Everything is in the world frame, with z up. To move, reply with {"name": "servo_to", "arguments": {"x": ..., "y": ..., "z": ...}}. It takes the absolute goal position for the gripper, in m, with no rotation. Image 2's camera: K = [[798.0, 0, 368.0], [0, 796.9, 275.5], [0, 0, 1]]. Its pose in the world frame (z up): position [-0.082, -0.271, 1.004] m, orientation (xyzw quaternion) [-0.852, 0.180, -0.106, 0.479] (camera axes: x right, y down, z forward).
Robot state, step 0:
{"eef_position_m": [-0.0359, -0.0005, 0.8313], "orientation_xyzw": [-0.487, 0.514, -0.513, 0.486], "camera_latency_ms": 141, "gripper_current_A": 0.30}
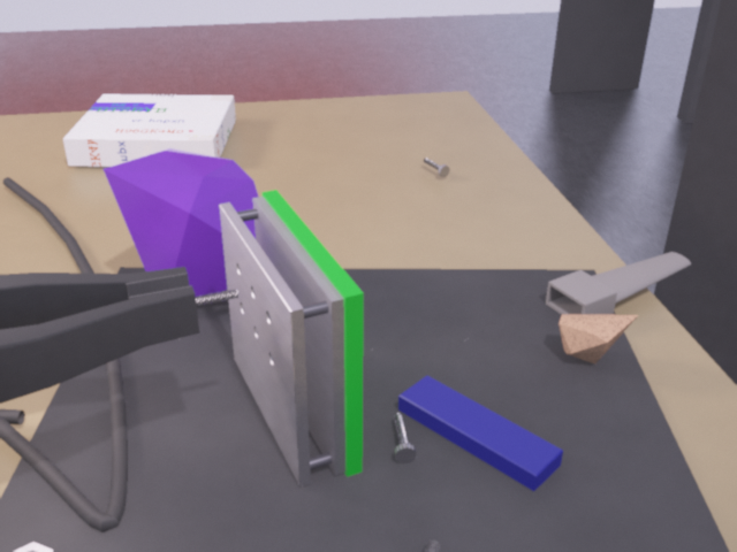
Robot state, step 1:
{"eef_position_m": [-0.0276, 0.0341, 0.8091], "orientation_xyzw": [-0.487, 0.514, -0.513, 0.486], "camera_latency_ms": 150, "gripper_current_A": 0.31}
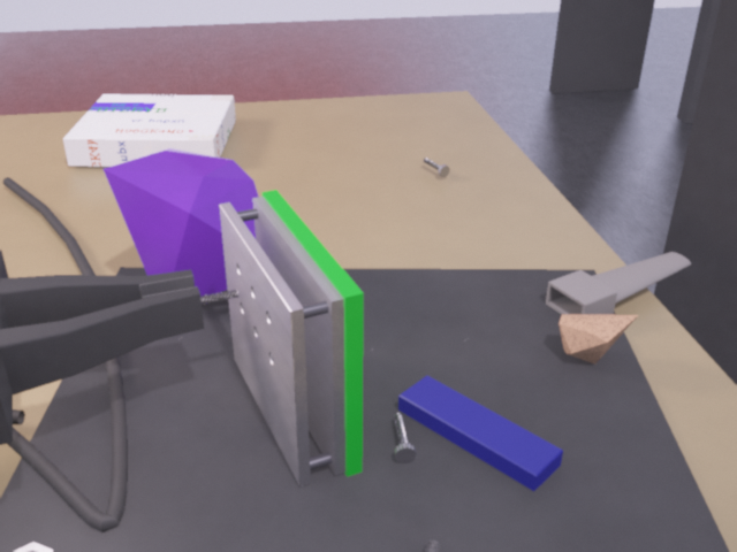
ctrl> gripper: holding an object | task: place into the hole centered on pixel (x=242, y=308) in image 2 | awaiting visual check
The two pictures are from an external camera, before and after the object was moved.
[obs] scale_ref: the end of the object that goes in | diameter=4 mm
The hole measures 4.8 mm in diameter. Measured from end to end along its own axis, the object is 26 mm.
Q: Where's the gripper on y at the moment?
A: 0.0341
